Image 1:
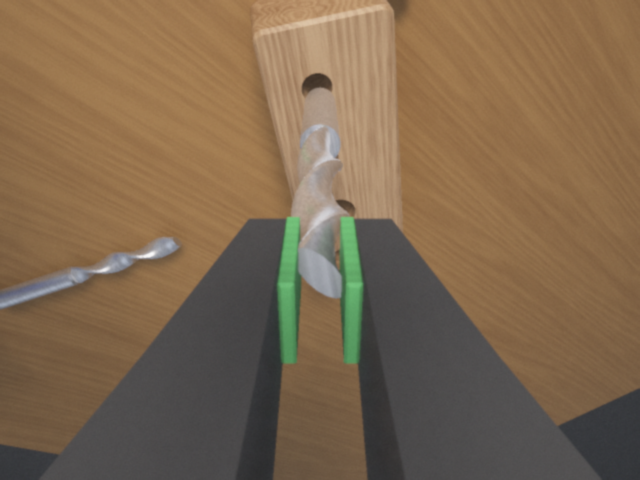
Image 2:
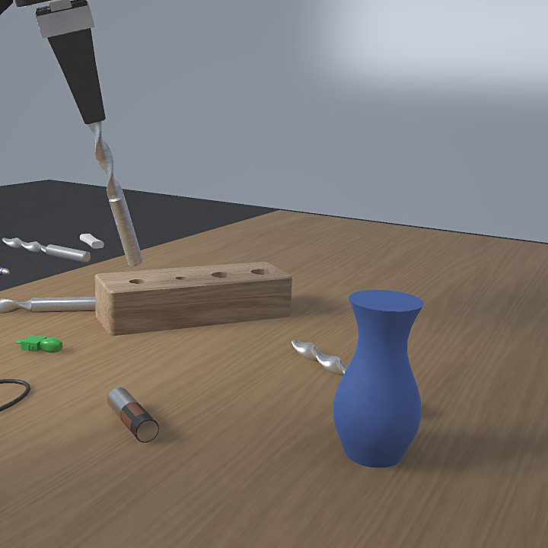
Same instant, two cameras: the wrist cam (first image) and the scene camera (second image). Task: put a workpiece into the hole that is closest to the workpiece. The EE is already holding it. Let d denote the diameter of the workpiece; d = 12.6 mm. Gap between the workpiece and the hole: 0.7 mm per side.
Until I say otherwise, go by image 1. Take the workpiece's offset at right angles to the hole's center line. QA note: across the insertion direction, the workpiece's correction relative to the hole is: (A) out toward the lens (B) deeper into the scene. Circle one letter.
B
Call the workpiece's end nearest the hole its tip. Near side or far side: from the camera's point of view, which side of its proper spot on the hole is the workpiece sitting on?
Near side
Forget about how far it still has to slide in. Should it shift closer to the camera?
No
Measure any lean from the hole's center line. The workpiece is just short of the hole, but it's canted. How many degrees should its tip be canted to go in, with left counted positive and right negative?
+4°
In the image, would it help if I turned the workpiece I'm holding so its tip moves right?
No
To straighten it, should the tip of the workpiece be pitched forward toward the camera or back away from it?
The tip should be pitched forward toward the camera.
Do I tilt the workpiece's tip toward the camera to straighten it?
Yes.
